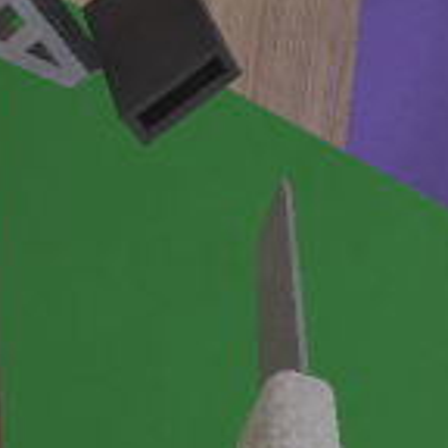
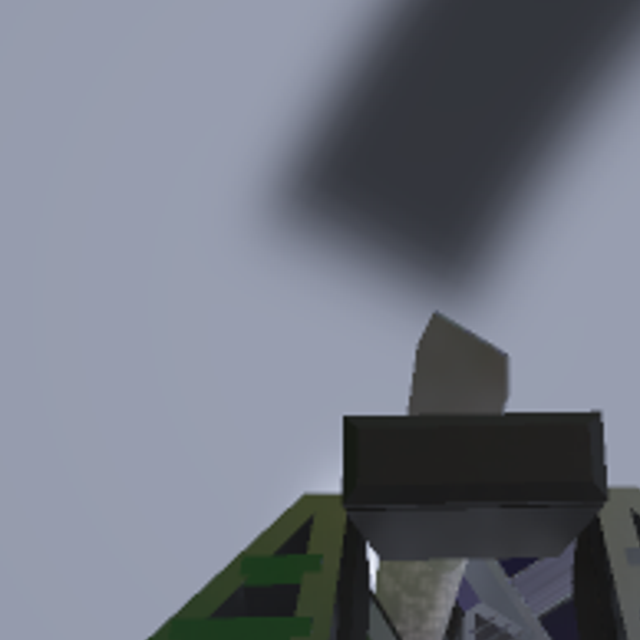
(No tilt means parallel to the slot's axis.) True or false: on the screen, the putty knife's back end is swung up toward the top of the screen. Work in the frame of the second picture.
False
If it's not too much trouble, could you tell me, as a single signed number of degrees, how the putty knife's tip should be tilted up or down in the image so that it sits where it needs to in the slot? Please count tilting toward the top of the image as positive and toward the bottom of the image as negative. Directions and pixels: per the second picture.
-18°
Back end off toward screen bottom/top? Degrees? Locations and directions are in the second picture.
Toward screen bottom, 18°
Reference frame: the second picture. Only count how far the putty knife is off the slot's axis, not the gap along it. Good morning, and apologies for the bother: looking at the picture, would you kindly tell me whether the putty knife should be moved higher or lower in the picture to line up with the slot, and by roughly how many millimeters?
Lower, by 26.0 mm
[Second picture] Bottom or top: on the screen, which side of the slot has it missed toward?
top
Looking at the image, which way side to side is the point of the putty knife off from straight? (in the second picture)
Right
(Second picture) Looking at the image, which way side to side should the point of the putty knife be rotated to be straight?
Left
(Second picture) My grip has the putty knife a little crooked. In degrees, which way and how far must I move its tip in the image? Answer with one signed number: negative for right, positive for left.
7°
